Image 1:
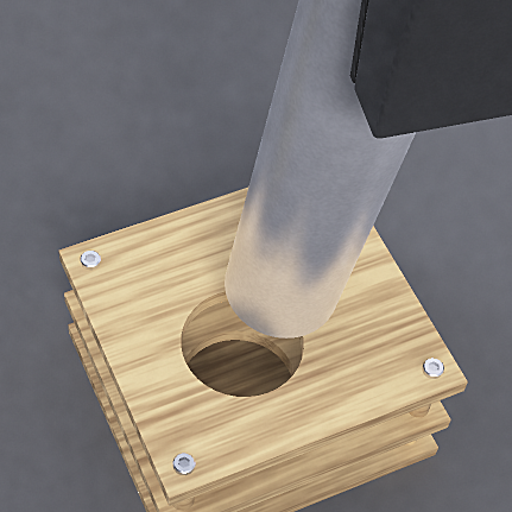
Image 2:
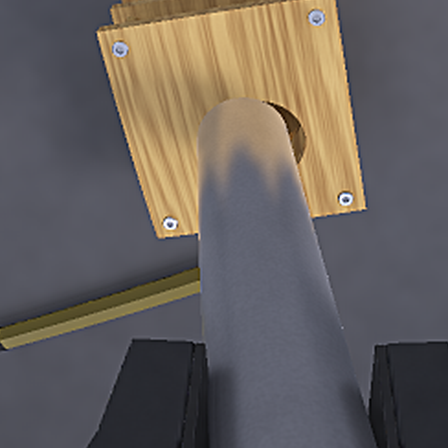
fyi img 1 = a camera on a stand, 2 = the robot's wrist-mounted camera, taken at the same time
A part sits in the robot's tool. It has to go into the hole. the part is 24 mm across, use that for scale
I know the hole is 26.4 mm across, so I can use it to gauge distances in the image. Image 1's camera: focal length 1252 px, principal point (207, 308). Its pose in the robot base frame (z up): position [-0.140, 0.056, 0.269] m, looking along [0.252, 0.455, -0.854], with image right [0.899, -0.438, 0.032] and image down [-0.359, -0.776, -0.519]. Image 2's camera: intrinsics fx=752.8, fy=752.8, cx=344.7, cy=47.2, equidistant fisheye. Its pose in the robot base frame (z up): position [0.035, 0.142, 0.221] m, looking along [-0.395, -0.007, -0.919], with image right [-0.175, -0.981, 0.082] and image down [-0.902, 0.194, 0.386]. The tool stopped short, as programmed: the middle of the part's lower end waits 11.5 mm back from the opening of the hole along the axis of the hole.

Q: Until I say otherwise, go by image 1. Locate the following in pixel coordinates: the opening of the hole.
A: (242, 342)

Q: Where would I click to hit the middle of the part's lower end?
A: (280, 290)

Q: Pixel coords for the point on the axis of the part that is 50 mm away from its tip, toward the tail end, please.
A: (327, 159)

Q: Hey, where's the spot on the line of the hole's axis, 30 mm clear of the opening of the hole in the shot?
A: (251, 265)

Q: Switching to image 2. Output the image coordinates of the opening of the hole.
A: (259, 142)

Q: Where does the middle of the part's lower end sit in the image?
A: (242, 136)

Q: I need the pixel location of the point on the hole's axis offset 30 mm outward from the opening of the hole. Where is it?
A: (256, 203)

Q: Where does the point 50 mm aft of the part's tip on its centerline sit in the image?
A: (257, 242)

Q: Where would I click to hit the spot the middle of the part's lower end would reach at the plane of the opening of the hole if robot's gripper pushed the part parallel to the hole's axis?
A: (243, 115)

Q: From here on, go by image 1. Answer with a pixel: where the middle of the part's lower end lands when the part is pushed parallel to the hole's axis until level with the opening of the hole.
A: (275, 318)

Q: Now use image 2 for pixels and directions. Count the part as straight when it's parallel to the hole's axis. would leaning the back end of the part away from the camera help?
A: yes

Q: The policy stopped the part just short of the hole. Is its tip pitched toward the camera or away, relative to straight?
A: Its tip is pitched away from the camera.

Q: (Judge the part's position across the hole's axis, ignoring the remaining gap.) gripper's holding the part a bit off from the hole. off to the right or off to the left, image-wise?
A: to the left

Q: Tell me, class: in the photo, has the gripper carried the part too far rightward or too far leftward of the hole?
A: It has carried it too far leftward.

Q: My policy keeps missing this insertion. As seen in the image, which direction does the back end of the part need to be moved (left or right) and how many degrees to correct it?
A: Left, 6 degrees

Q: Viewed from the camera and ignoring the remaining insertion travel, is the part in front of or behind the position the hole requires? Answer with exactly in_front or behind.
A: in_front

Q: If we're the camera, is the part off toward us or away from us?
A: toward us
